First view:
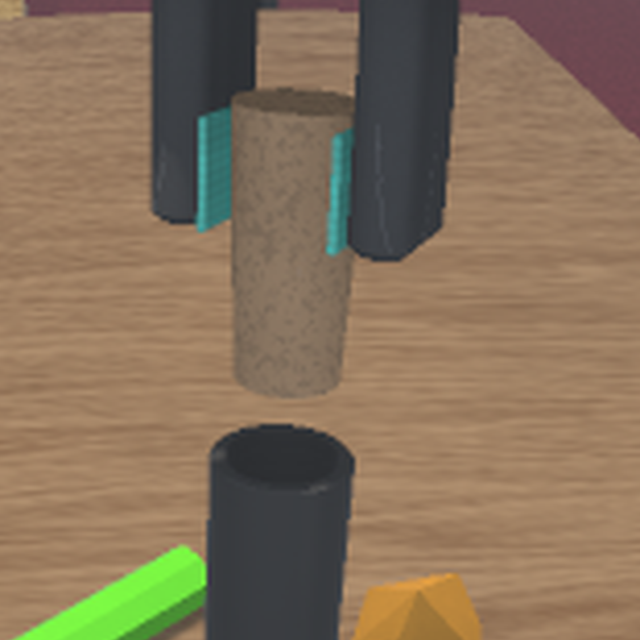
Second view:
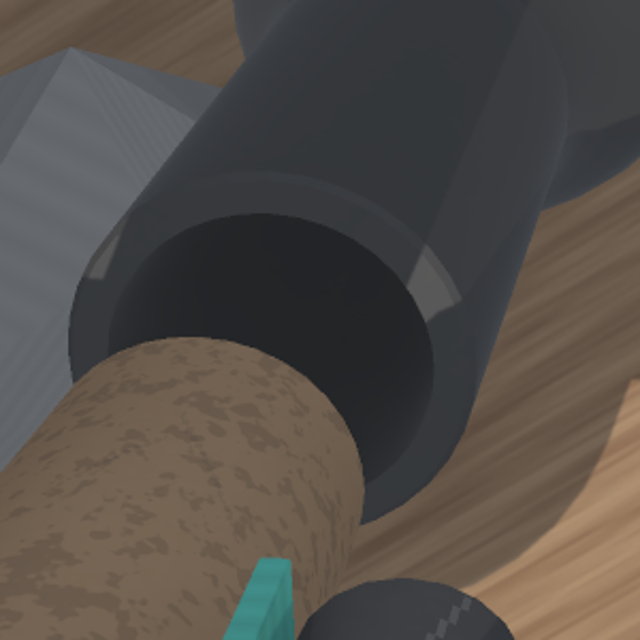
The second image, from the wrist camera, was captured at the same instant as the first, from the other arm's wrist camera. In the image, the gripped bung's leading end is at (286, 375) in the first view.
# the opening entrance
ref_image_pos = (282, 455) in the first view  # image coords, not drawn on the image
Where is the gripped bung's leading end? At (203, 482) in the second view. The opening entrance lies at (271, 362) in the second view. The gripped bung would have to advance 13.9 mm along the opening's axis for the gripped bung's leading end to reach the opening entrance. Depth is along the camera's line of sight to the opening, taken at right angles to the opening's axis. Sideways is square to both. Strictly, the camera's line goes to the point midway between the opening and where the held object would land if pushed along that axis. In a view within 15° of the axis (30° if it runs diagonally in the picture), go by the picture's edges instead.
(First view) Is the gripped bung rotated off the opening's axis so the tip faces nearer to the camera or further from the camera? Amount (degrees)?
0 degrees
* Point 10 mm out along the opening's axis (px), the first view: (285, 398)
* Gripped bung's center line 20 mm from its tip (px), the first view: (293, 251)
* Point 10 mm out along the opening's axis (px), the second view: (225, 447)
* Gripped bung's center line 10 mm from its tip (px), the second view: (146, 586)
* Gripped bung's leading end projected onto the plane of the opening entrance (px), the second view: (269, 360)
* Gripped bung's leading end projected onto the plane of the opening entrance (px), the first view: (282, 456)
